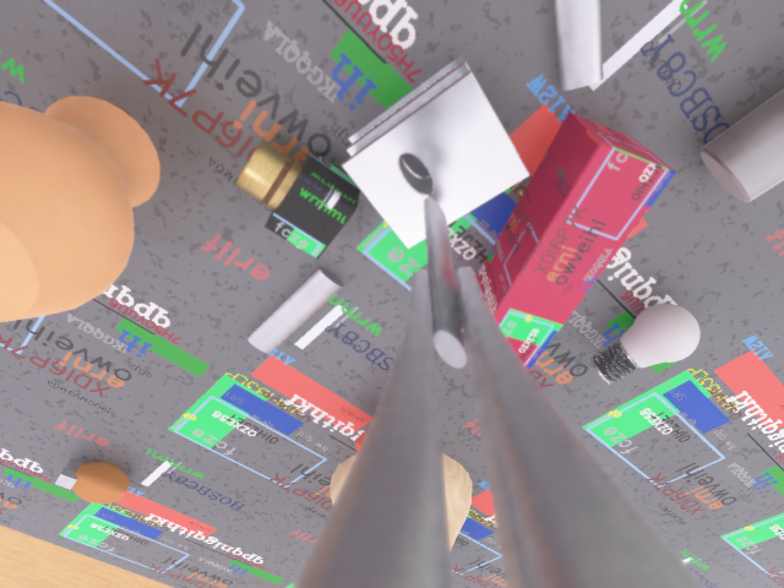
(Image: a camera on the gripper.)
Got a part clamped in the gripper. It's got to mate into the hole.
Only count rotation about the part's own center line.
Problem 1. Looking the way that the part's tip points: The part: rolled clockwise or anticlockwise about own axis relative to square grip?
Anticlockwise
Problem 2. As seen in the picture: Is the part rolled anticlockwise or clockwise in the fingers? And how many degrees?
21° anticlockwise
